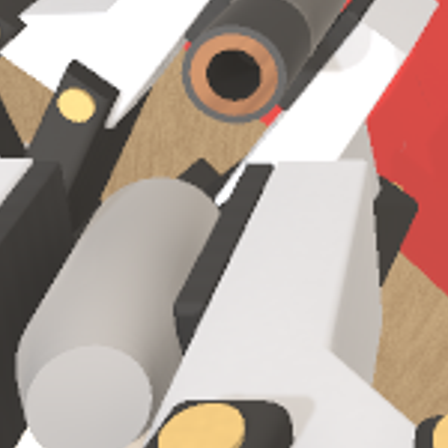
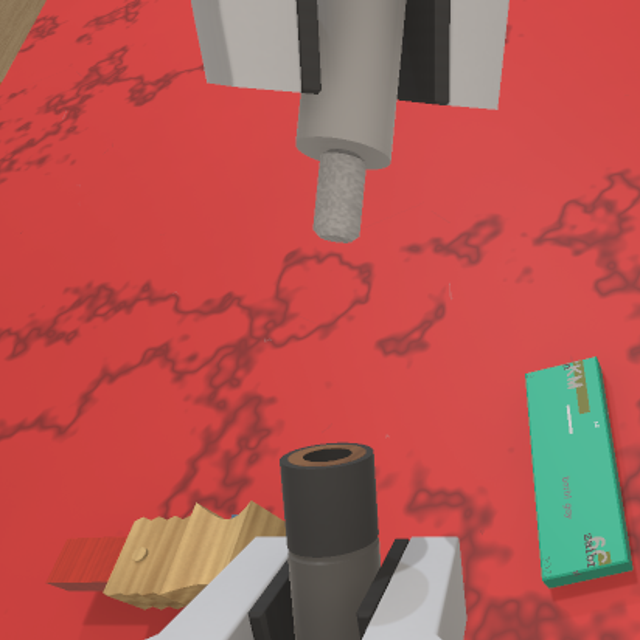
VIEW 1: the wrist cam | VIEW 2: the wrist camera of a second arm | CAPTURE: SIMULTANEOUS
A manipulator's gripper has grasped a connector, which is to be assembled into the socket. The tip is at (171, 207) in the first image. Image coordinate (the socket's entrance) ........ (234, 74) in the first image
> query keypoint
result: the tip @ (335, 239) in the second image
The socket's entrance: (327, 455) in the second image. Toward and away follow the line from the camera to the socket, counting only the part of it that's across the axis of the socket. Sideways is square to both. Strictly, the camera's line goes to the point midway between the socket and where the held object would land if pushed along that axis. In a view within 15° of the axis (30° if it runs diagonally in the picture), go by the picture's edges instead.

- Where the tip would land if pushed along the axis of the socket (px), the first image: (255, 93)
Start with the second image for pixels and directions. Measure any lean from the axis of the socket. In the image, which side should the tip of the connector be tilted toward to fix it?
Right
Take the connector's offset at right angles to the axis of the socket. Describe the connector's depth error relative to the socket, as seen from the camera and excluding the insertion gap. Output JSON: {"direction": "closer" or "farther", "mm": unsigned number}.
{"direction": "closer", "mm": 1.5}
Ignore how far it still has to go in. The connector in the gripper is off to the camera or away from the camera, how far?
To the camera, 1.5 mm.
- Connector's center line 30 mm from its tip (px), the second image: (358, 10)
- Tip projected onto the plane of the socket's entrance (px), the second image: (350, 456)
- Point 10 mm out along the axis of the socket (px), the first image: (206, 108)
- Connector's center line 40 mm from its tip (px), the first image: (99, 379)
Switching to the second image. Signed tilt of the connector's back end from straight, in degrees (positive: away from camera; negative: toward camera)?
+12°
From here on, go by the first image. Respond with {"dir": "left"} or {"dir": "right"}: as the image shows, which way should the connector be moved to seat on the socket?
{"dir": "left"}
